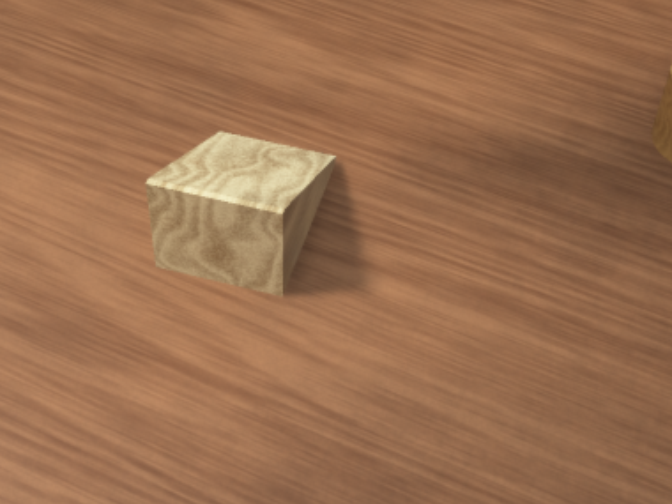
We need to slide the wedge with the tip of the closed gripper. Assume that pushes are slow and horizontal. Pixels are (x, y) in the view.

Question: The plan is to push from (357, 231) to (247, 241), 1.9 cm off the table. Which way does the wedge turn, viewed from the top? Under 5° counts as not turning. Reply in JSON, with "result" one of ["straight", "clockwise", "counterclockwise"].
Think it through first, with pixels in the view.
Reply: In the view, it goes mostly left.
The center of mass is at (240, 203). Projected to the push's height, it's at (239, 185).
The push's line passes below the center of mass.
Pushing left, below the center of mass, turns it clockwise.
Answer: {"result": "clockwise"}
